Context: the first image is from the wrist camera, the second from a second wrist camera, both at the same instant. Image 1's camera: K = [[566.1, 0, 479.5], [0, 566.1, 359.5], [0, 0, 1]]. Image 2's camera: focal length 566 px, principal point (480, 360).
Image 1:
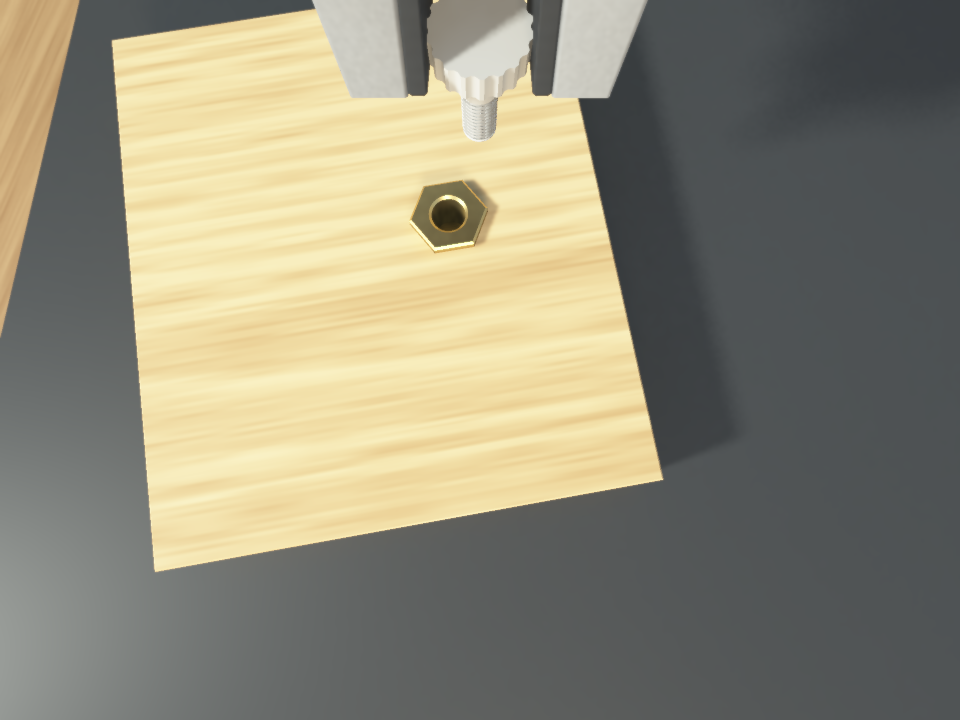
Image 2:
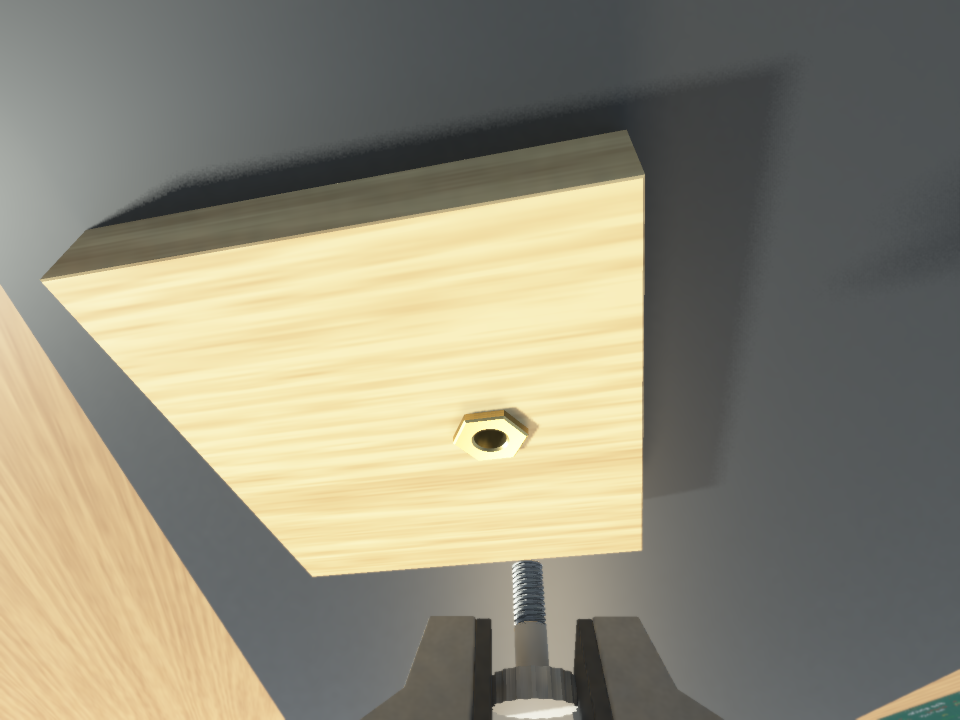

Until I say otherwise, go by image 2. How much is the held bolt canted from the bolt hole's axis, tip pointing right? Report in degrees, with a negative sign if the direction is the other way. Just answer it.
0

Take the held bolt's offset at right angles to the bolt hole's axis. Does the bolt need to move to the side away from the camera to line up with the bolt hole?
Yes

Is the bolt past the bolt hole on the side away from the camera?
No

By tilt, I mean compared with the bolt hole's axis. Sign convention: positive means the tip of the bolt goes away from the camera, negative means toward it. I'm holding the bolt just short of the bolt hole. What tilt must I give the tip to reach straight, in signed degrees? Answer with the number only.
2

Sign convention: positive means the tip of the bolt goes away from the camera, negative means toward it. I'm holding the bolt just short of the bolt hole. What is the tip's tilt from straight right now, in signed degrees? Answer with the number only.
-2

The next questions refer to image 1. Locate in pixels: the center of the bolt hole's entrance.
(448, 213)

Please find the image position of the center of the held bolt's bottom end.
(479, 126)

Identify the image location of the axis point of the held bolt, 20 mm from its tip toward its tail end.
(479, 29)

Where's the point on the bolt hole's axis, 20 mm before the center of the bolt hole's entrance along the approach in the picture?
(441, 160)

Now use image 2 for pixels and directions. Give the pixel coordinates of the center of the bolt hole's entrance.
(490, 440)

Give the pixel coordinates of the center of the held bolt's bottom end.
(527, 565)

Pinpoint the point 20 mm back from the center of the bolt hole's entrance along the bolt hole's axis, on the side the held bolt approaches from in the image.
(490, 534)

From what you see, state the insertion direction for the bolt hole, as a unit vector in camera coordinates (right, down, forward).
[0.01, -0.70, 0.71]

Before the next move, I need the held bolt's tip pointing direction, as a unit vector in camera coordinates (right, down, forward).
[0.01, -0.73, 0.68]

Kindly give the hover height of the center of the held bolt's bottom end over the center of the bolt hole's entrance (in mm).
26.3 mm

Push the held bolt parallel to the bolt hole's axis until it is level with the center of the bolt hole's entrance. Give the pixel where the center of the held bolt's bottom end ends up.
(520, 434)

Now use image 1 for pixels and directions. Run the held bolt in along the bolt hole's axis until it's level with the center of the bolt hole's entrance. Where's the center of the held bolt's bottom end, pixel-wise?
(479, 205)

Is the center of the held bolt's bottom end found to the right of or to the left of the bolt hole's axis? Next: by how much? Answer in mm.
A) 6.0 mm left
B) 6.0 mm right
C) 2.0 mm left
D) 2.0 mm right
B
